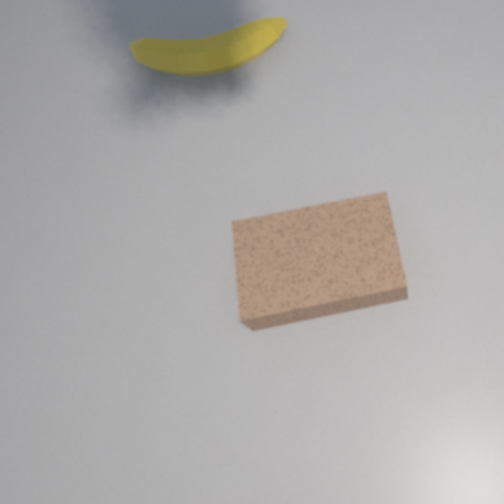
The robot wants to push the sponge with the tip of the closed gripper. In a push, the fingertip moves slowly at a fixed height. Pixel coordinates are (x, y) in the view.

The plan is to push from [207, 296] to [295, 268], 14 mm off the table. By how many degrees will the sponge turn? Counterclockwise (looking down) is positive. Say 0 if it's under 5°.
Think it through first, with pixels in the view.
In the view, it goes mostly right.
The center of mass is at [320, 260].
The push's line passes through the center of mass.
Pushing right, through the center of mass, slides it with almost no turn.
Answer: 0
